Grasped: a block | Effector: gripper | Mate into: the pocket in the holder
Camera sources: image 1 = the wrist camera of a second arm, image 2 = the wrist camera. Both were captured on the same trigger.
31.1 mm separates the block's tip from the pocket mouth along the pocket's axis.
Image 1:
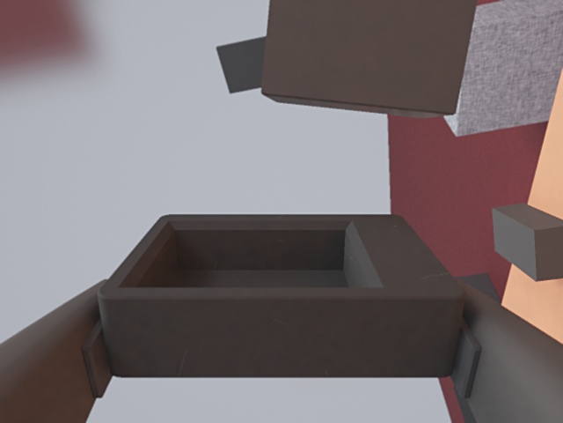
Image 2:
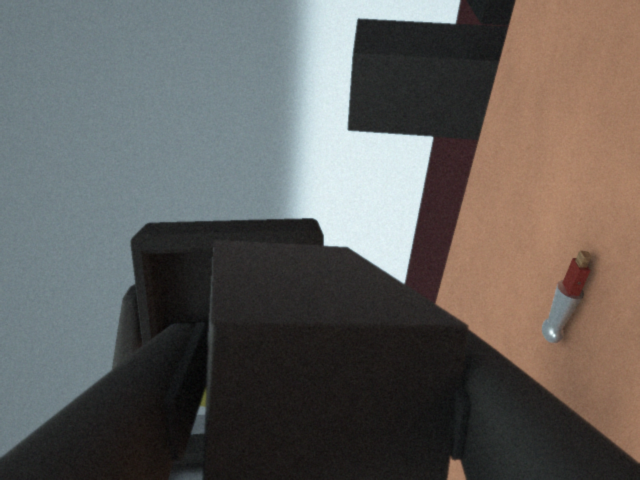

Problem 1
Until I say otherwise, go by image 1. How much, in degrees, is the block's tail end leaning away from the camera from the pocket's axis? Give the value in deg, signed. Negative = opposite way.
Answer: 7
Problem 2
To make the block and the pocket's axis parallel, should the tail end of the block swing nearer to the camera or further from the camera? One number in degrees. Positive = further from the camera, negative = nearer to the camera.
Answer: -7
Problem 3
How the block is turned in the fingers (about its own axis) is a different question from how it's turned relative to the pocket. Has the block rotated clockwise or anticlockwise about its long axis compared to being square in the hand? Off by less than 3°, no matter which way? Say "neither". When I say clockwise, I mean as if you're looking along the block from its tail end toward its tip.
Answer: clockwise
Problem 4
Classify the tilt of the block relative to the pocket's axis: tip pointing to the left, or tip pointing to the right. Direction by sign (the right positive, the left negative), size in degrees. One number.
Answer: -6
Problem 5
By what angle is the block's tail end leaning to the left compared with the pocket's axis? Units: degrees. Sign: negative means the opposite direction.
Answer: -6
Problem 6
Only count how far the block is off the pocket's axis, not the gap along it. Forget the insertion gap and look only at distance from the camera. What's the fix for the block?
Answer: Move it toward the camera.
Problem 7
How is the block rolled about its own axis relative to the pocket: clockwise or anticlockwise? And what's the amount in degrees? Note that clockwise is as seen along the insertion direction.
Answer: clockwise, 6°
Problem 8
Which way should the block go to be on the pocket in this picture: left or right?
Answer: left
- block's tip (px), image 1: (352,108)
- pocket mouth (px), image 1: (256,247)
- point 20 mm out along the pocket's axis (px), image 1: (254,164)
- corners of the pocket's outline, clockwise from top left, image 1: (173,223), (345,223), (371,282), (131,282)
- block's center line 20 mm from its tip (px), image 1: (364,21)
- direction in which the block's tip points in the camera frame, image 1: [-0.11, 0.97, 0.21]
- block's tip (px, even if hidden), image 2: (279,287)
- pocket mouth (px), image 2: (216,295)
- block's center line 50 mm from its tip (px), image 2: (309,348)
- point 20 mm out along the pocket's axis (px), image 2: (210,318)
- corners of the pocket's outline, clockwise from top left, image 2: (147,255), (277,250), (280,333), (156,339)
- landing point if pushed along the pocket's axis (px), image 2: (277,256)
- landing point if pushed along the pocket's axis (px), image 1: (345,225)
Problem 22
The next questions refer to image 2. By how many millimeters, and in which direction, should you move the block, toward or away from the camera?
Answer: 18.3 mm away from the camera
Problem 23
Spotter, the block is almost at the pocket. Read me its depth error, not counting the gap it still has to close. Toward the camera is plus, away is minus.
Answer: +18.3 mm
